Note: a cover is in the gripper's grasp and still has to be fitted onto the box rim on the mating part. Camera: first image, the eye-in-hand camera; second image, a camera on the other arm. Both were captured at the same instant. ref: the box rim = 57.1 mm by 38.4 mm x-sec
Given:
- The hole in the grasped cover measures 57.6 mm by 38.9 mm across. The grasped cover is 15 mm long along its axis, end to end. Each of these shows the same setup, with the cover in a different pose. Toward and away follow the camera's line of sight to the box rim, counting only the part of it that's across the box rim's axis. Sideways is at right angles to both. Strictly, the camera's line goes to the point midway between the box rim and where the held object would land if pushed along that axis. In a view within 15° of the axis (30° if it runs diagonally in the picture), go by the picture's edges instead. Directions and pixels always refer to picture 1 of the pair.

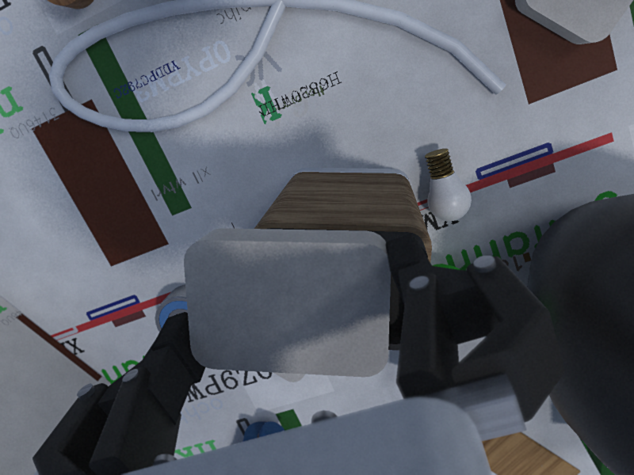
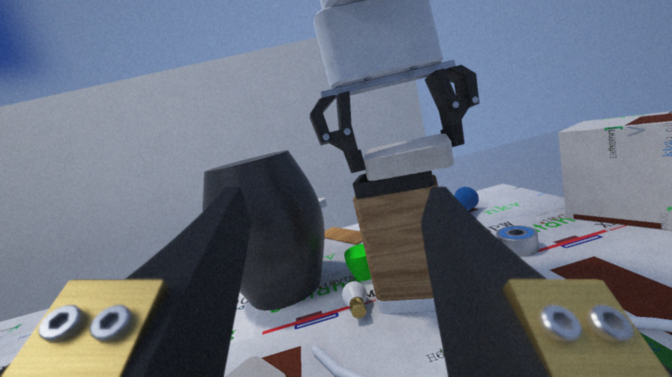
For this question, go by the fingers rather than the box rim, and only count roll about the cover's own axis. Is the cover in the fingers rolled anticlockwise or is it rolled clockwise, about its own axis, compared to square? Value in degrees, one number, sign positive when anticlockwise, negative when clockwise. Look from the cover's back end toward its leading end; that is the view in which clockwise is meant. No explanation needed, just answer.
-22

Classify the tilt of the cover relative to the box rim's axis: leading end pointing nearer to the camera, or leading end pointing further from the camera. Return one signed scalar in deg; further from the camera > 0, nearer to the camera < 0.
5
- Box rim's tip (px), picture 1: [336, 296]

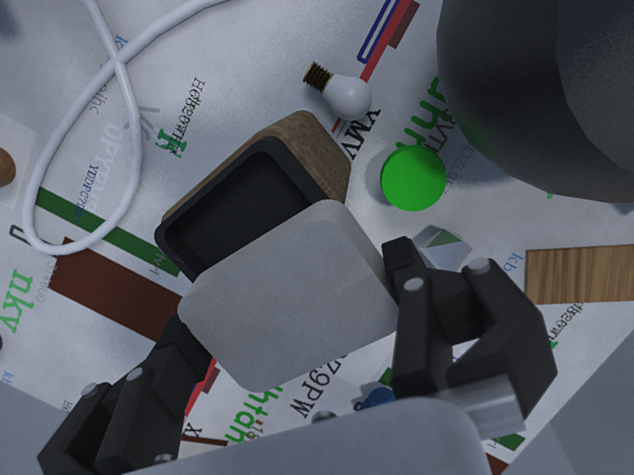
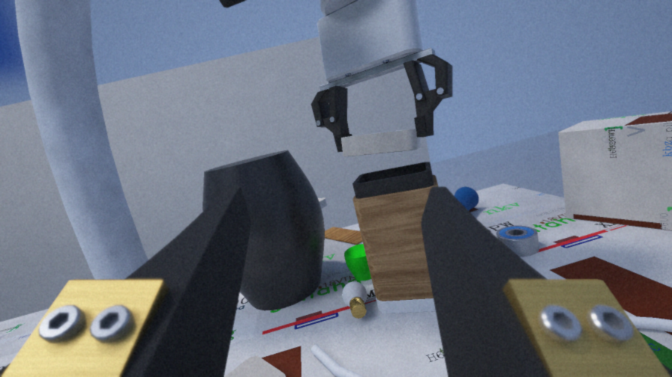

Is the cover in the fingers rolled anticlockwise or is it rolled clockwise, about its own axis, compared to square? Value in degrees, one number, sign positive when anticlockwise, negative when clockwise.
12

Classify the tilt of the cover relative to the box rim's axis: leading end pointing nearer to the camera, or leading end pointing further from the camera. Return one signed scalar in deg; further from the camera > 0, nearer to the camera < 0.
-7
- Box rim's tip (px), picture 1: [241, 229]

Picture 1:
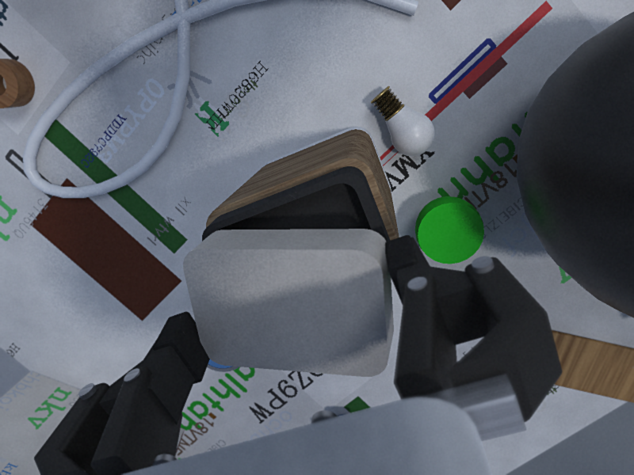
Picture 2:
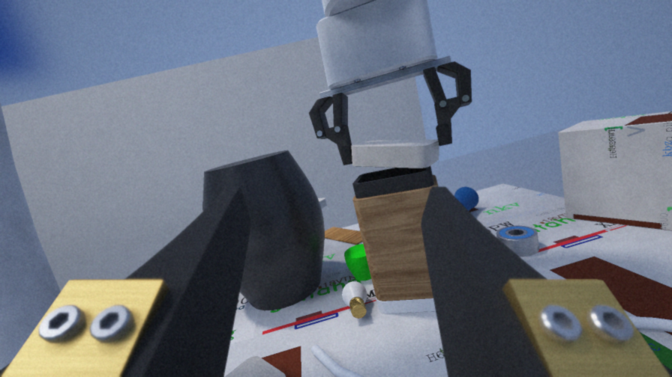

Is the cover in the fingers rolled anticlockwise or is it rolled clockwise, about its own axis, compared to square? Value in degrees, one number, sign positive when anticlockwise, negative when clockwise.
-17

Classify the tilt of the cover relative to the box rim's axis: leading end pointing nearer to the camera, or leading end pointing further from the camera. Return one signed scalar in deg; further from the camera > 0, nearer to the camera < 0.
-7
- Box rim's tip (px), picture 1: [297, 253]

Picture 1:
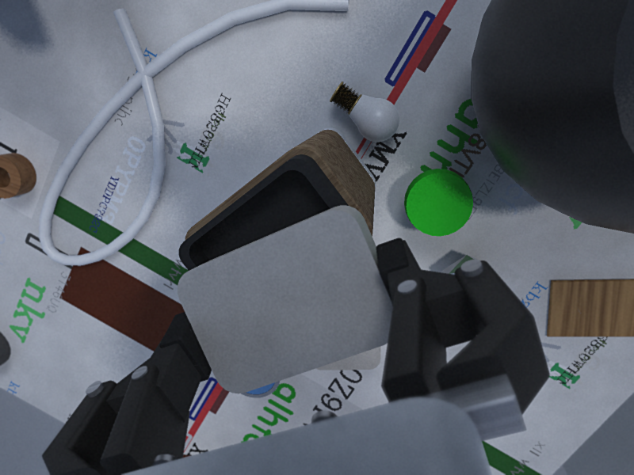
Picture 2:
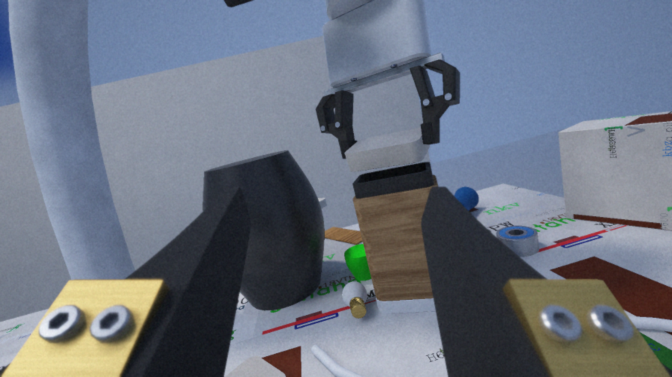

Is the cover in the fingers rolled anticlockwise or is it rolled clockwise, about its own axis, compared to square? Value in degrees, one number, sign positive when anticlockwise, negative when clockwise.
3

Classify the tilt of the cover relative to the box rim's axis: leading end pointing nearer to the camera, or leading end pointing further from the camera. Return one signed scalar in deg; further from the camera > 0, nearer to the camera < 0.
5
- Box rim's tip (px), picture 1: [268, 248]

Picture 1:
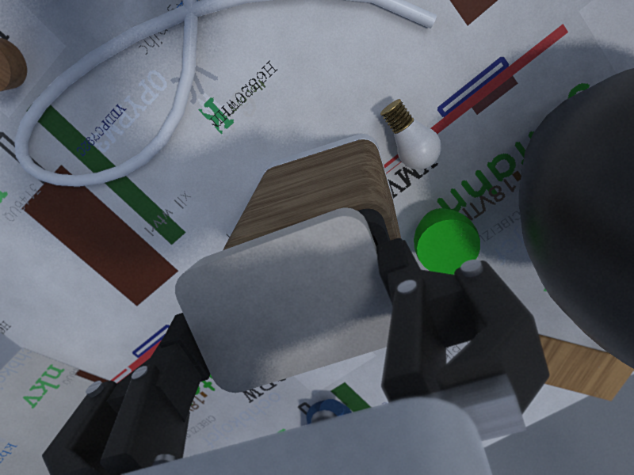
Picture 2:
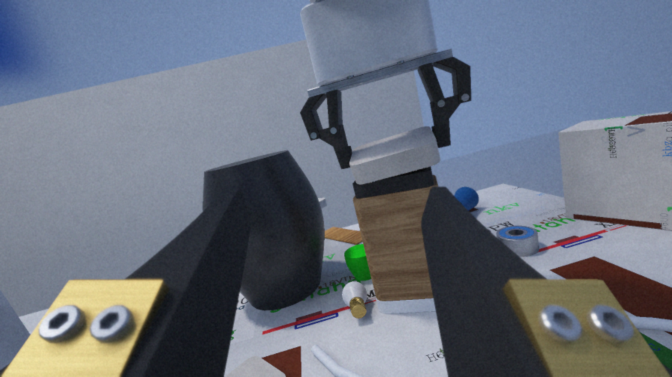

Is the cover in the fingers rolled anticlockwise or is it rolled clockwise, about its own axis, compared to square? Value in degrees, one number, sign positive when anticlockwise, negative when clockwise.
-1

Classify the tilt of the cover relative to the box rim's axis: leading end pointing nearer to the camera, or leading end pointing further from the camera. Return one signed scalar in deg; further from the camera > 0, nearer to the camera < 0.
13
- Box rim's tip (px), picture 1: [314, 290]
